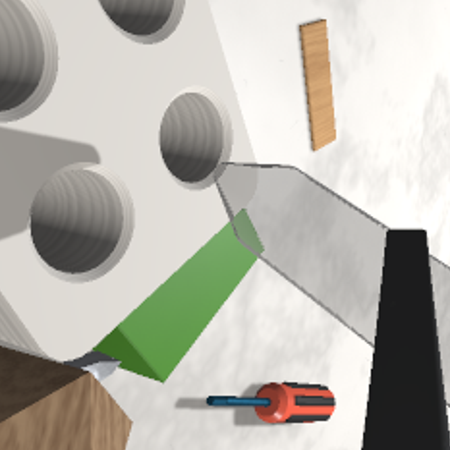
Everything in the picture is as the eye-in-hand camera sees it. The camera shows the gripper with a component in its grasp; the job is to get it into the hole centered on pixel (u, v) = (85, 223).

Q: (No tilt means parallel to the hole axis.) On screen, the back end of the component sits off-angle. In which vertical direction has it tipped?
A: Down
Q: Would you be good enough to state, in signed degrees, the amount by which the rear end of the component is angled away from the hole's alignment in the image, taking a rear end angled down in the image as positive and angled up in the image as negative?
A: +19°
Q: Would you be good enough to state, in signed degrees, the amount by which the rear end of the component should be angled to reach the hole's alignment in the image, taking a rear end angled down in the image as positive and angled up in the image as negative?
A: -19°
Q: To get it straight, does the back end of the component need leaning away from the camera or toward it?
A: Away from the camera
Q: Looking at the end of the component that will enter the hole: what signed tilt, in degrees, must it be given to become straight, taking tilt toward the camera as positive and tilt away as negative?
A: 8°
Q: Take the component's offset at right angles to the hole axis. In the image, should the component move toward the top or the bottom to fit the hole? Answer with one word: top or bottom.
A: bottom
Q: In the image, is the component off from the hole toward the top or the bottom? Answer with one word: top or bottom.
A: top
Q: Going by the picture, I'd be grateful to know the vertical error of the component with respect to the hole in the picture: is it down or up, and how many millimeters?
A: Up, 19 mm
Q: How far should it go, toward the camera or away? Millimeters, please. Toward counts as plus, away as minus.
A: +20 mm
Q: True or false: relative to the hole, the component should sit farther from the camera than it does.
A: False
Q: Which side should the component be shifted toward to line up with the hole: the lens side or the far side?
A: the lens side
